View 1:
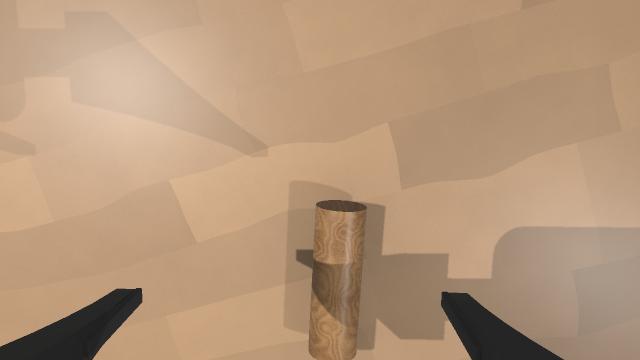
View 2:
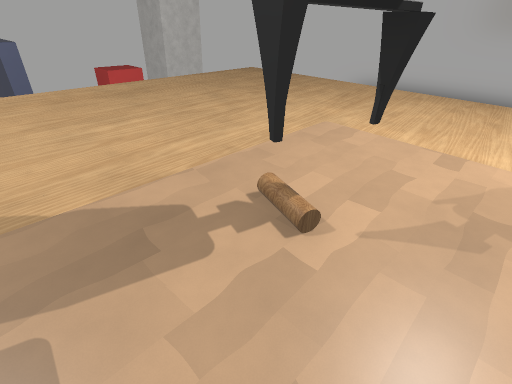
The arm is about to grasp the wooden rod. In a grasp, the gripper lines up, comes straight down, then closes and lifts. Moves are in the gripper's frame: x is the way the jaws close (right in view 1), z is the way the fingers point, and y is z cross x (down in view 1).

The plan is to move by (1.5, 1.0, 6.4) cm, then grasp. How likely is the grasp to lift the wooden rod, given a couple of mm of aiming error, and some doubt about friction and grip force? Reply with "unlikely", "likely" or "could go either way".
could go either way

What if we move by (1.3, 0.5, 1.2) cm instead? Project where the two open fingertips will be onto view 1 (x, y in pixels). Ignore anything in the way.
(195, 295) and (468, 298)
